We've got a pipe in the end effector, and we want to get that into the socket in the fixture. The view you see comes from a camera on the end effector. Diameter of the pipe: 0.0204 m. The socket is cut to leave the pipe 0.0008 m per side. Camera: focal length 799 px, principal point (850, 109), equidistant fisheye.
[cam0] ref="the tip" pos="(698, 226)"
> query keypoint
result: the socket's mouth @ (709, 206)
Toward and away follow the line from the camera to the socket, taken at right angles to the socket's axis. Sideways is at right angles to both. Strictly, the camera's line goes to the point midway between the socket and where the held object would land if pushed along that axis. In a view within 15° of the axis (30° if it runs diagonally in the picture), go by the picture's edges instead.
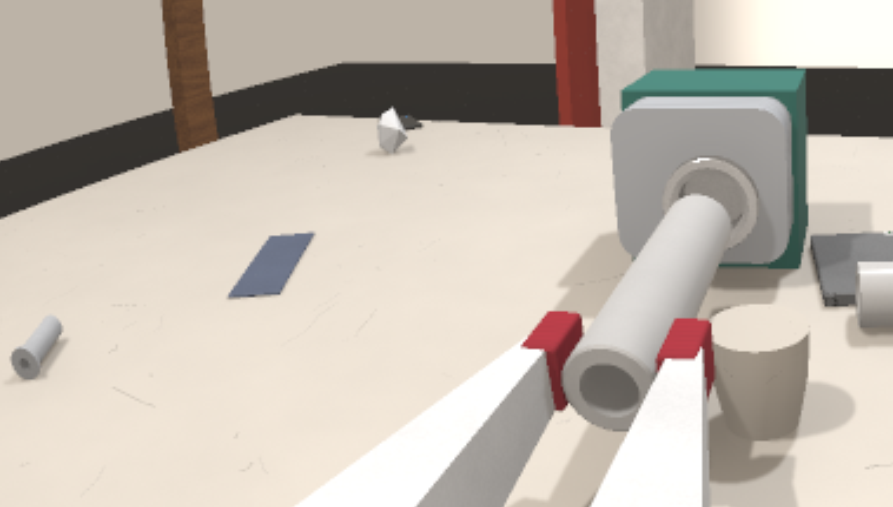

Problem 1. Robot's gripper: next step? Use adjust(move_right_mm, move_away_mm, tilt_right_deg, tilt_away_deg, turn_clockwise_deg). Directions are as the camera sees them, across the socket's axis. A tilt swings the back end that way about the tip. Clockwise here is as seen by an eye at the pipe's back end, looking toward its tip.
adjust(-0.1, 0.4, 0, 0, 0)
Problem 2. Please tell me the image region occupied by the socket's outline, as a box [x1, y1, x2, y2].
[676, 174, 742, 237]
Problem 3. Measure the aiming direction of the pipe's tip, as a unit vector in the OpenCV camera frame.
[0.01, -0.21, 0.98]
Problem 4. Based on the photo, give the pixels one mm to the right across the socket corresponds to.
3.1
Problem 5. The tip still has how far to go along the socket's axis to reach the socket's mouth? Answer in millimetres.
19.9 mm
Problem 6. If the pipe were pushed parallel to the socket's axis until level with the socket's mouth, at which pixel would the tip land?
(710, 205)
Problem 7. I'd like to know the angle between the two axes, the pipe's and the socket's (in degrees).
0.0°
